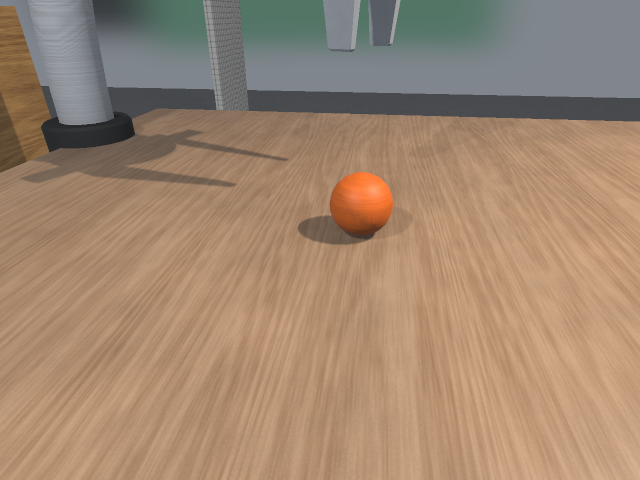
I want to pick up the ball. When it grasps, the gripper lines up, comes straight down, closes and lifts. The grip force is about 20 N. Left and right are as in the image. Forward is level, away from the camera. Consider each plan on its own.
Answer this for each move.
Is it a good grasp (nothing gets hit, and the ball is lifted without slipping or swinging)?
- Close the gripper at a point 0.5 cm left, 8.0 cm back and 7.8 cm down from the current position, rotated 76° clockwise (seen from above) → Yes
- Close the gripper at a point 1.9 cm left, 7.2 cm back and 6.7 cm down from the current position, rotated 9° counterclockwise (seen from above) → No
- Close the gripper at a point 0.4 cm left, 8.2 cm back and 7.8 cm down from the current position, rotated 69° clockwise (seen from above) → Yes
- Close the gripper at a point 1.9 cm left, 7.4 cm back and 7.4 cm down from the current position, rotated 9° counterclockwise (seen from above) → No
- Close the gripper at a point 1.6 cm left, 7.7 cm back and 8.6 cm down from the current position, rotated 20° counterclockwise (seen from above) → Yes
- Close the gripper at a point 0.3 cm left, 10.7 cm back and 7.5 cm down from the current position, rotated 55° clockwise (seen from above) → No
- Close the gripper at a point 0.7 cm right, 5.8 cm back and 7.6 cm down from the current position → No
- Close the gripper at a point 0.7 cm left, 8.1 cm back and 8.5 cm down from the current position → Yes
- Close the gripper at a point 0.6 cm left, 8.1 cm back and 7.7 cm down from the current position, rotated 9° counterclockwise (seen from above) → Yes
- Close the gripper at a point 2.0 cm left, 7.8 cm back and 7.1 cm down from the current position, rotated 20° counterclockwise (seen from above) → No
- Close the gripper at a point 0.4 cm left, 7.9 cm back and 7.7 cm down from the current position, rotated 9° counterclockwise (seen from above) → Yes
